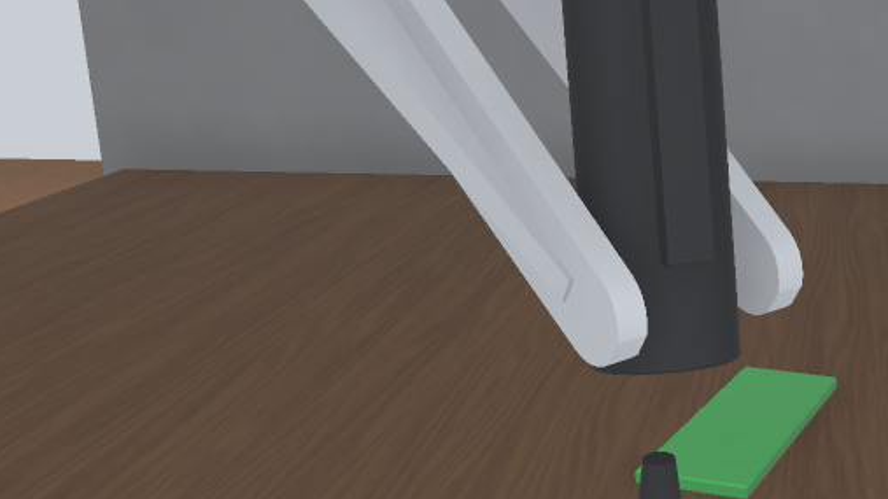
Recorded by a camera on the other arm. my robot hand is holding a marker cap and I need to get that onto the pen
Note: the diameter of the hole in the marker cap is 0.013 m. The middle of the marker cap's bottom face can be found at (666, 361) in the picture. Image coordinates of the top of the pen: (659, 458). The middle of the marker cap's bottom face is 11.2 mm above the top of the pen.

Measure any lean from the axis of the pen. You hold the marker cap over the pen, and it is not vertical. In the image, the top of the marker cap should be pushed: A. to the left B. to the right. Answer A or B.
B
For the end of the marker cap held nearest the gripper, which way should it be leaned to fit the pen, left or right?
right
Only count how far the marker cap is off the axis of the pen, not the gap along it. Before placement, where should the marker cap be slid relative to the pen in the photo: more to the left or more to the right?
It should be slid more to the left.
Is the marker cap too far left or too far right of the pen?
right
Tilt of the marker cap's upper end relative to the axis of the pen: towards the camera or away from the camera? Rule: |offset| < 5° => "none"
away
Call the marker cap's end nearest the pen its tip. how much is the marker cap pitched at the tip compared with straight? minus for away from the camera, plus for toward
+11°
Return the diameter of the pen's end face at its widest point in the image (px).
33 px
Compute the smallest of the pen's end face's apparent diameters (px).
14 px
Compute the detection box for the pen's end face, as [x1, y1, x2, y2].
[642, 451, 675, 465]
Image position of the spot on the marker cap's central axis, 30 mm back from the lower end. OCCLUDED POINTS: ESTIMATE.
(644, 62)
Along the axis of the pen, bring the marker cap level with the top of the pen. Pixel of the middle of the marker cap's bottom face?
(668, 463)
